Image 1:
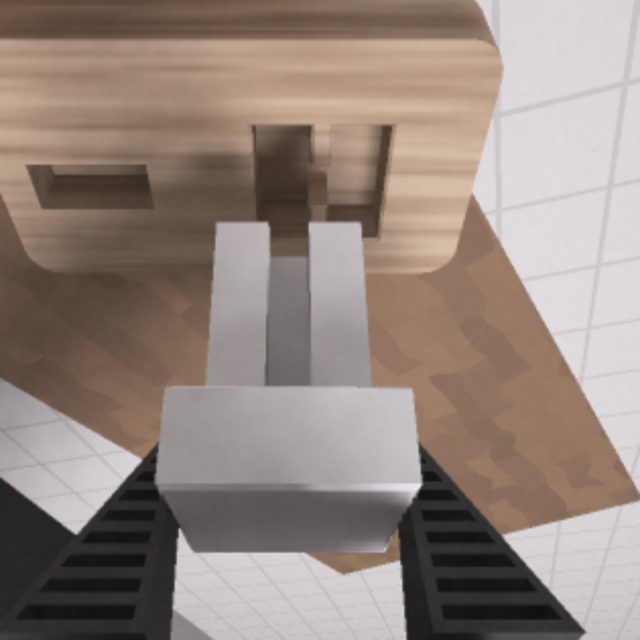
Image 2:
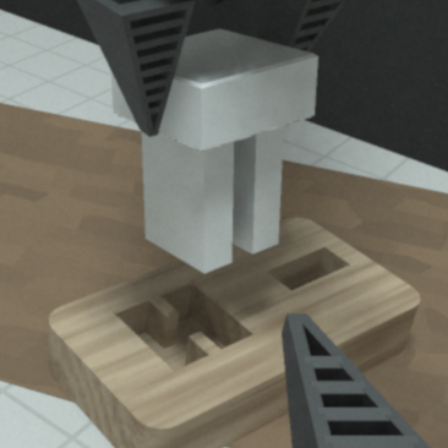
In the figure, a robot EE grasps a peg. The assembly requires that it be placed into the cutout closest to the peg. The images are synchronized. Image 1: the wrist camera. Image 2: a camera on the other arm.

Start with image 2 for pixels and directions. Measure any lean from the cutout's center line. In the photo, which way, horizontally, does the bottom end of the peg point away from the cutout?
Right
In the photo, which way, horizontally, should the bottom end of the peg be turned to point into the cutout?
Left
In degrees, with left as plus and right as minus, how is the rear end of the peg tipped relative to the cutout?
+6°
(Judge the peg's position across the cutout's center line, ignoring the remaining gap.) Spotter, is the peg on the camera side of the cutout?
No
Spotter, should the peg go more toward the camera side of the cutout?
Yes
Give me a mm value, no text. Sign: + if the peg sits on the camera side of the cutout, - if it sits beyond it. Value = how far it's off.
-6.5
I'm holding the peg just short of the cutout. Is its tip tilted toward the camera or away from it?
Toward the camera.
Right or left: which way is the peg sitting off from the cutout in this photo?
right
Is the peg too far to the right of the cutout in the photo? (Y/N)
Y
